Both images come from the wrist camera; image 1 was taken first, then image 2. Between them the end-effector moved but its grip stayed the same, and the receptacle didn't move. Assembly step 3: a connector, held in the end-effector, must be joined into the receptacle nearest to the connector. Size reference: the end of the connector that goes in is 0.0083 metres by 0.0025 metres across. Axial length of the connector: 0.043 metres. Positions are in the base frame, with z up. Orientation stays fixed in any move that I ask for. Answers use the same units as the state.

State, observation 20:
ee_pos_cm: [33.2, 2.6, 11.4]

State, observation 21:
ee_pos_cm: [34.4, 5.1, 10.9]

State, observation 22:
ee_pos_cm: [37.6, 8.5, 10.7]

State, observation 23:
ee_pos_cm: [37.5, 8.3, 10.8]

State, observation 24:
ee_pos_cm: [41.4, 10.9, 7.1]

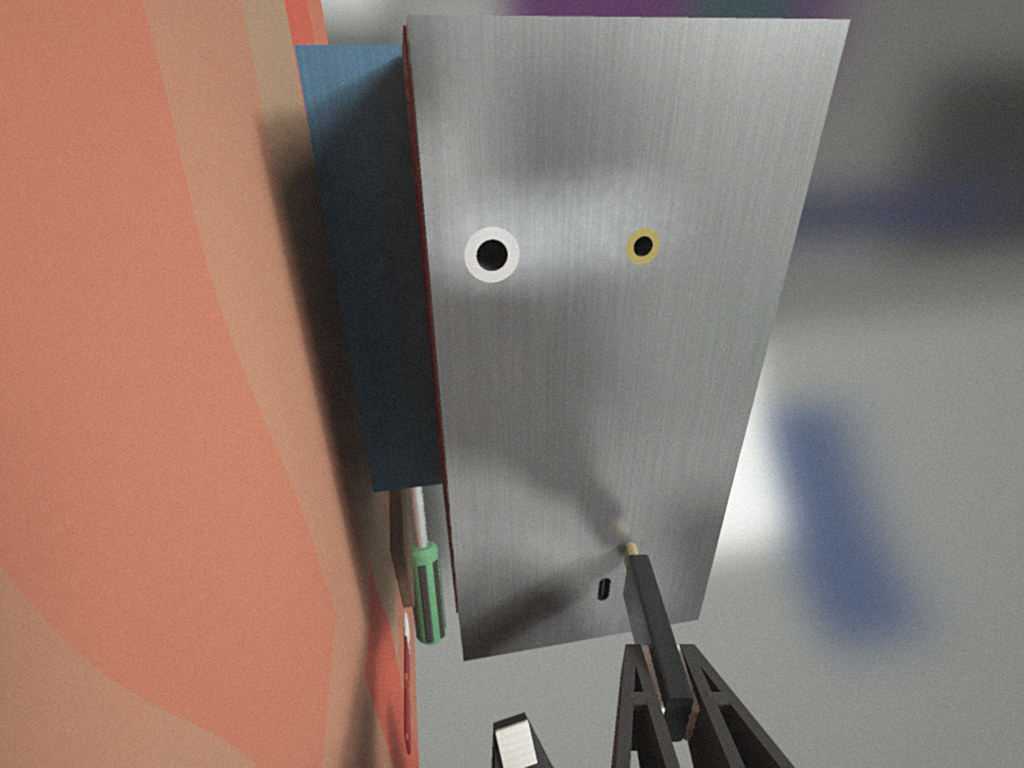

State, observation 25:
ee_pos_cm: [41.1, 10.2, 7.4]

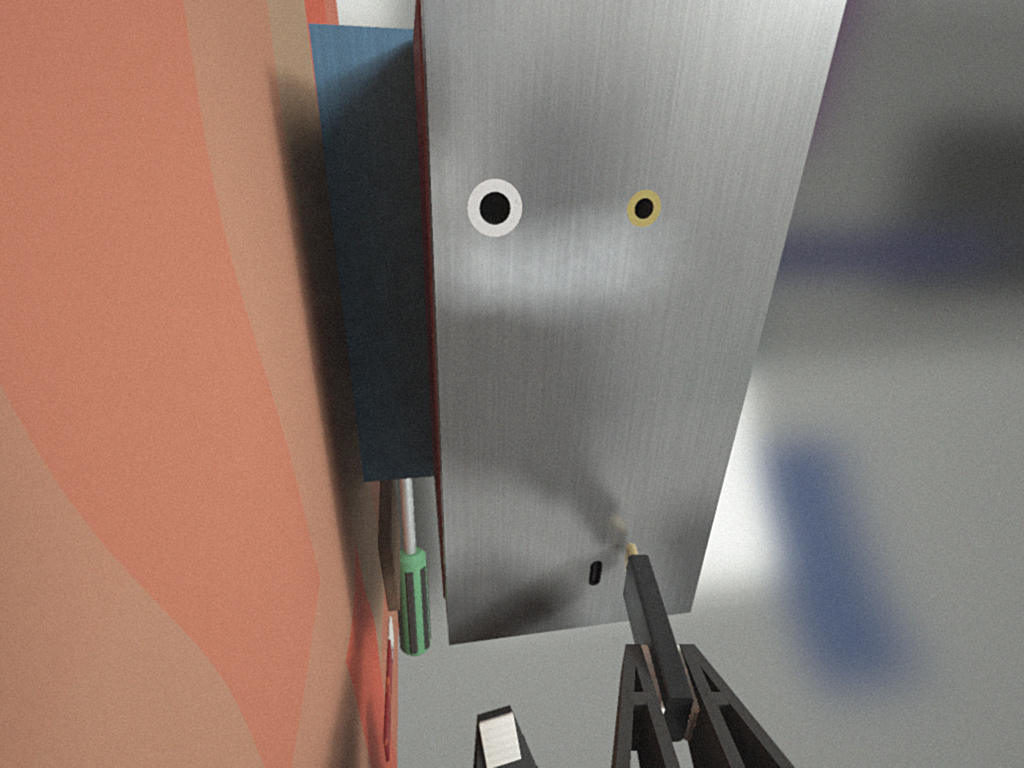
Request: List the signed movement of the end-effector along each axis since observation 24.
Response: [-0.3, -0.7, 0.3]
